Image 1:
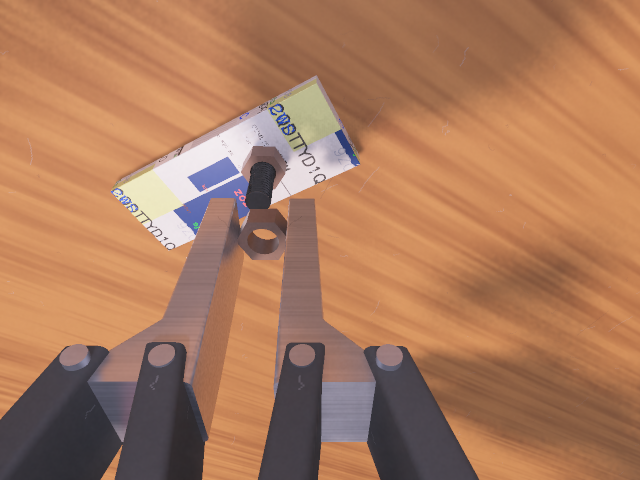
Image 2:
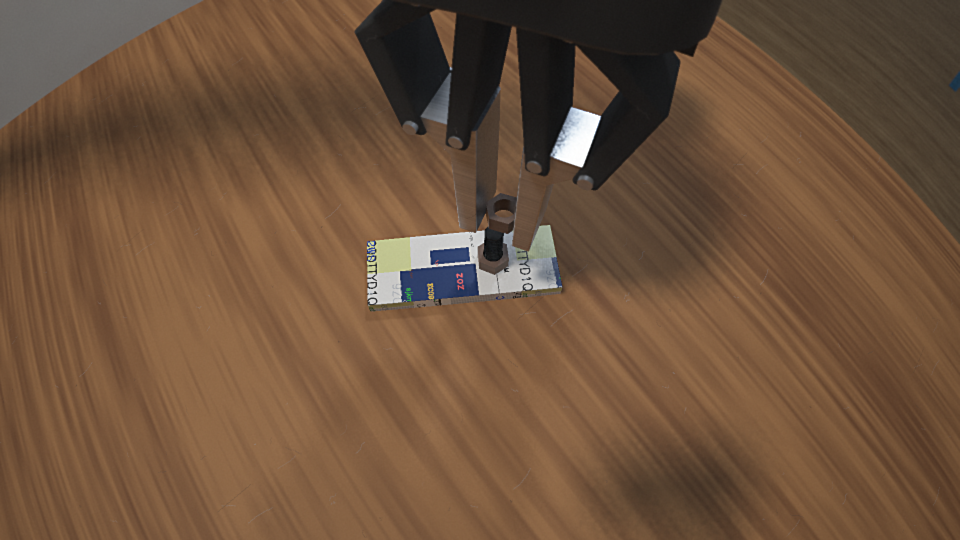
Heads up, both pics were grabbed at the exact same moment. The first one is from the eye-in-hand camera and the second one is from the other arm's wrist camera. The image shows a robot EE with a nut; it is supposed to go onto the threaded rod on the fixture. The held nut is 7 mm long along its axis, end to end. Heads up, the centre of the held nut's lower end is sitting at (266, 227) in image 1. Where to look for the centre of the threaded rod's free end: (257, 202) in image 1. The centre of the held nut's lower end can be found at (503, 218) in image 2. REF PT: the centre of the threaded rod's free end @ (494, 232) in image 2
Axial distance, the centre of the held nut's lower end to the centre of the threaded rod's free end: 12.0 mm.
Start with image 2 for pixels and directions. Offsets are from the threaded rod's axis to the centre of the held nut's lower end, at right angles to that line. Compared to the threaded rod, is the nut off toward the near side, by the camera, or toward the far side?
Toward the near side, 1.2 mm.

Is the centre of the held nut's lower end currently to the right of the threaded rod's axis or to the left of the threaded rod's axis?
Right

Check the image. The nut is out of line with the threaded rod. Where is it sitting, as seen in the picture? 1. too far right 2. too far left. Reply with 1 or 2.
1

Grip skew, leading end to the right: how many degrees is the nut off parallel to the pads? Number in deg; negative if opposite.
2

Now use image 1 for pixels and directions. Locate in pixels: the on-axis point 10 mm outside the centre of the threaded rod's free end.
(254, 222)

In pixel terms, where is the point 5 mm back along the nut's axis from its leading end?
(263, 237)

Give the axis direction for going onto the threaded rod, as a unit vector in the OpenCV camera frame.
[0.00, -0.64, 0.77]

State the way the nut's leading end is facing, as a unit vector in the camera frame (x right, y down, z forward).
[0.03, -0.60, 0.80]

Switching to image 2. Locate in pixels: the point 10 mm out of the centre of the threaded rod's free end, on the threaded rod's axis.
(494, 218)

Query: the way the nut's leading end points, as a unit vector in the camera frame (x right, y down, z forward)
[0.00, 0.51, 0.86]

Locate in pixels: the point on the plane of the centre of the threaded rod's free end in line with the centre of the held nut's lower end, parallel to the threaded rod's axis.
(502, 235)

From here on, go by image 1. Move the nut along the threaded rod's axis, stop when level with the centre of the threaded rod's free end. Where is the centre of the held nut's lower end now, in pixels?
(269, 202)

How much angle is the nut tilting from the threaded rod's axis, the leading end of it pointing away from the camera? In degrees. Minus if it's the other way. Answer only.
2

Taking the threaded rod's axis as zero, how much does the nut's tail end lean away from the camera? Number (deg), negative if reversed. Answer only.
-2
